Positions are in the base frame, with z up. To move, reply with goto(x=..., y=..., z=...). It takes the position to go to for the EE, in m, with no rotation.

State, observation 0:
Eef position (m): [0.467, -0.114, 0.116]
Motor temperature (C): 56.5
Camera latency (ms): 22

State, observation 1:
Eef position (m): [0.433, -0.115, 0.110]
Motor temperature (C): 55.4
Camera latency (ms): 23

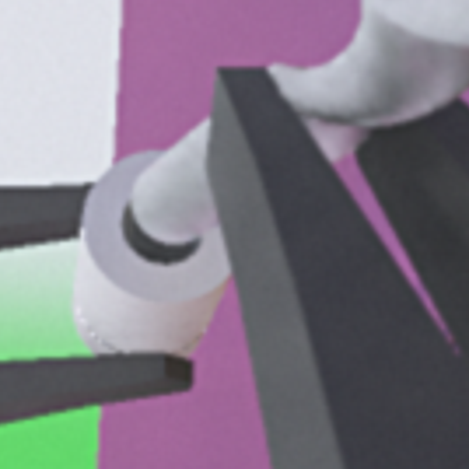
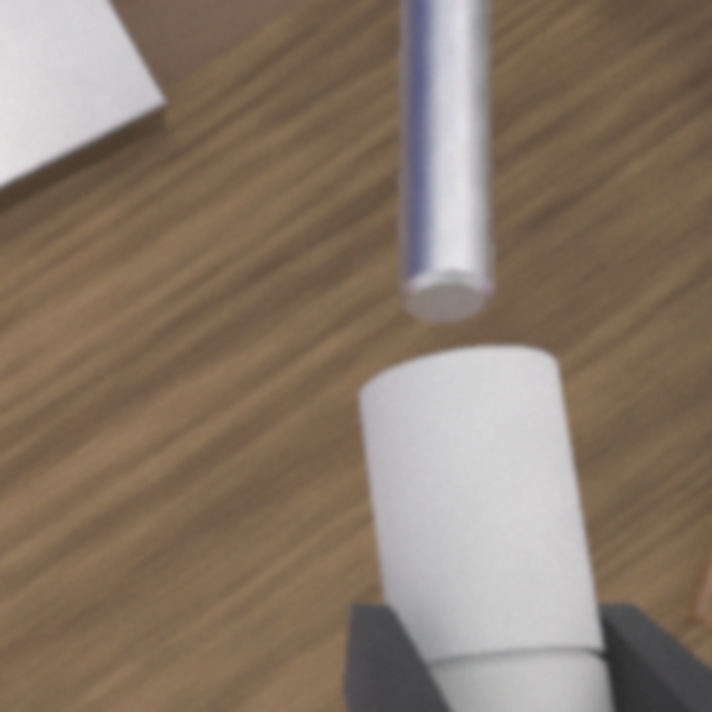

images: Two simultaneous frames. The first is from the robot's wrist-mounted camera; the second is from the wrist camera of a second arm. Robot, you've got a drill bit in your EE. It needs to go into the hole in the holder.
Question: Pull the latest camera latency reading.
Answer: 23 ms
